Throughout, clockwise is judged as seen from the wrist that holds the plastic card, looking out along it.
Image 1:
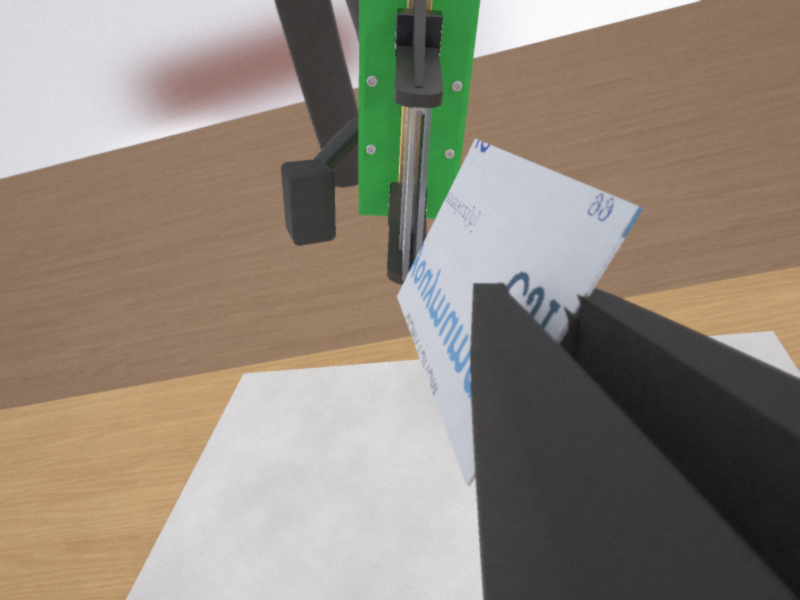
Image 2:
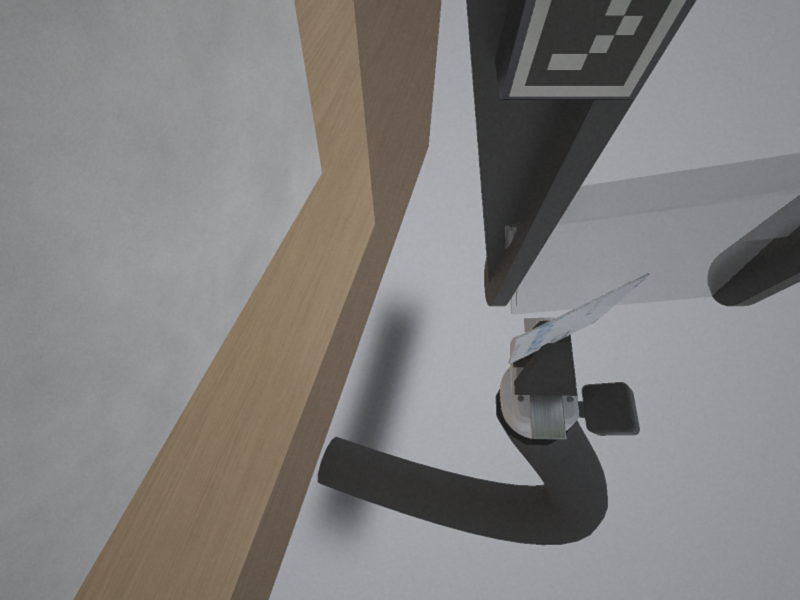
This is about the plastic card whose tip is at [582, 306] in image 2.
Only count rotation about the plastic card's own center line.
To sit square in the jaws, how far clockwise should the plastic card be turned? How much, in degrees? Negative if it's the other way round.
-26
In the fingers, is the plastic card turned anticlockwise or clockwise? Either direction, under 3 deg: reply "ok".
clockwise
